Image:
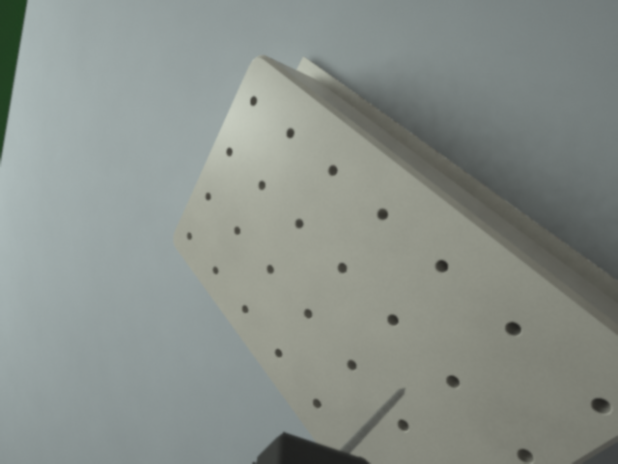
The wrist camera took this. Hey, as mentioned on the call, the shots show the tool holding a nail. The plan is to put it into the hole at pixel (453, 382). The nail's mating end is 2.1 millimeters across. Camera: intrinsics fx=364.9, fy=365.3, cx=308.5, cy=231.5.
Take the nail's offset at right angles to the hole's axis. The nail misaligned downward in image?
No

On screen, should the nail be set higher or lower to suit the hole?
lower

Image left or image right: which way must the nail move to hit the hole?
Image right

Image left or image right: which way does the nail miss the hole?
Image left

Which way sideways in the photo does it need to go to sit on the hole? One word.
right
